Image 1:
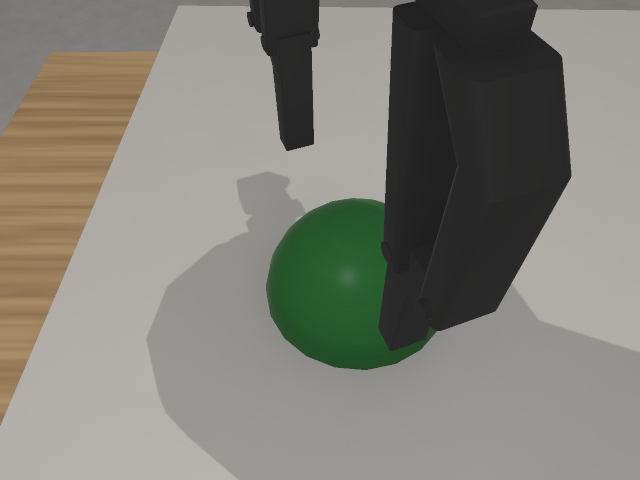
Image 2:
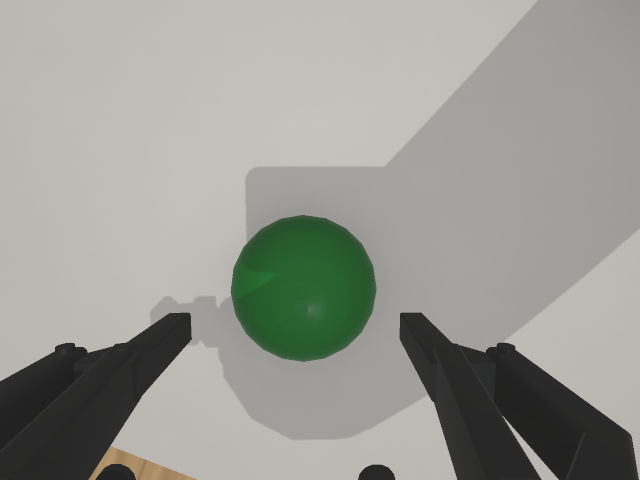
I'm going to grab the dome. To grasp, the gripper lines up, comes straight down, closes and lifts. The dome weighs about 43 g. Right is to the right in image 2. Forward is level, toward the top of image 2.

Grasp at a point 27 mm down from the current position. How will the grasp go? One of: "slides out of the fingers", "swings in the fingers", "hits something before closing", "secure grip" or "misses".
secure grip
